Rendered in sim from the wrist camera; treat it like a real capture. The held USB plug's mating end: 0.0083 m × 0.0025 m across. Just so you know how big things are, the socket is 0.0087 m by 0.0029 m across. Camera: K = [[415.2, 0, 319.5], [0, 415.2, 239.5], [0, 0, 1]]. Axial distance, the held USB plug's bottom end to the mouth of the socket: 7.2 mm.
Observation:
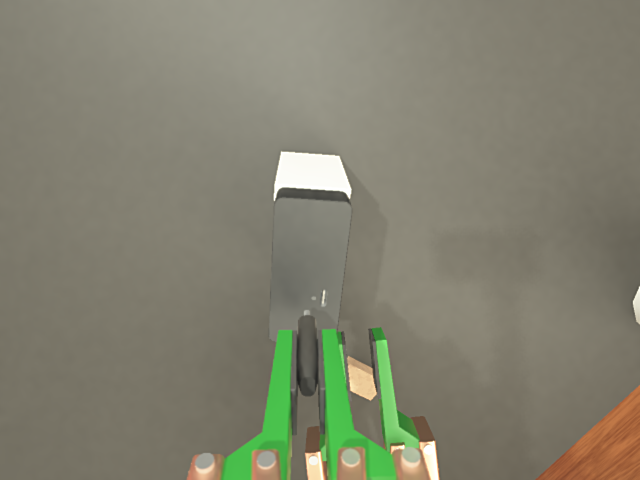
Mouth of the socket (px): (323, 298)
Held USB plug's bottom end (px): (307, 317)
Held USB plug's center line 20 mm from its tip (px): (307, 349)
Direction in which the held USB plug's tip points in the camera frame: [-0.04, -0.43, 0.90]
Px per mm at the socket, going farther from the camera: 2.0
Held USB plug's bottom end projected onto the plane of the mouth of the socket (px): (306, 307)
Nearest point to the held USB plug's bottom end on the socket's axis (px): (324, 307)
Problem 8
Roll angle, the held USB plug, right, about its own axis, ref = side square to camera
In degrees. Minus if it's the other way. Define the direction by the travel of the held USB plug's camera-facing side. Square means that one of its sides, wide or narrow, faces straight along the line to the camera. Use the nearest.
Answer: 0
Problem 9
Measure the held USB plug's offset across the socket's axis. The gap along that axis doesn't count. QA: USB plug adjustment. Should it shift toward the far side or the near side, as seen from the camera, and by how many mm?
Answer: Near side, 4.5 mm
